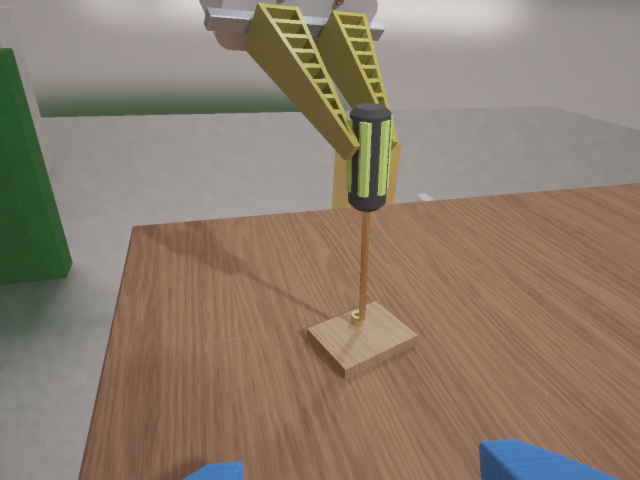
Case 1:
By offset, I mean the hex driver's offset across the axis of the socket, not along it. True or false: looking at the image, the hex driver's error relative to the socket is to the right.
True

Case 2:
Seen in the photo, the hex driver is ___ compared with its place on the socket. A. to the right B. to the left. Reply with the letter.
A

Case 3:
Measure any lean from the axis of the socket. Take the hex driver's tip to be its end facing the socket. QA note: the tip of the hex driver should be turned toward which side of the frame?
Left

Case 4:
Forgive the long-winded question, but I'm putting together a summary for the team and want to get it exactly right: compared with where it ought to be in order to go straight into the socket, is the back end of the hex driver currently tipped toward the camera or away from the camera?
Toward

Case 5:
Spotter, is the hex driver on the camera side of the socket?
Yes
